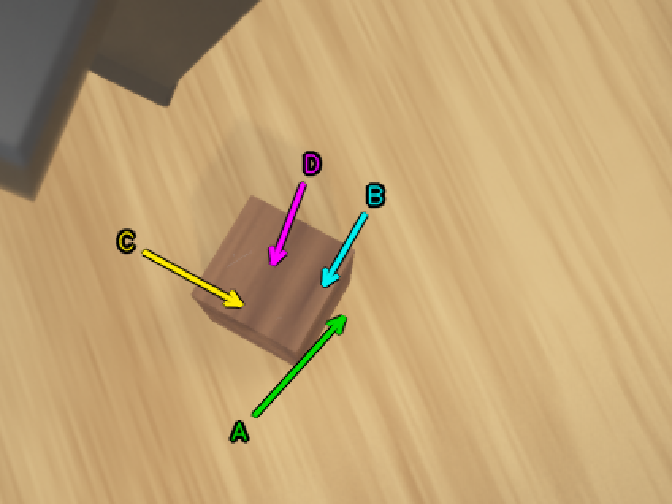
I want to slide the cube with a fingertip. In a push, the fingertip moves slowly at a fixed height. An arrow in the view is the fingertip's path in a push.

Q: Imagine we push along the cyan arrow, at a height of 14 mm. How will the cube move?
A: It slides, and turns clockwise by about 30° (seen from above).
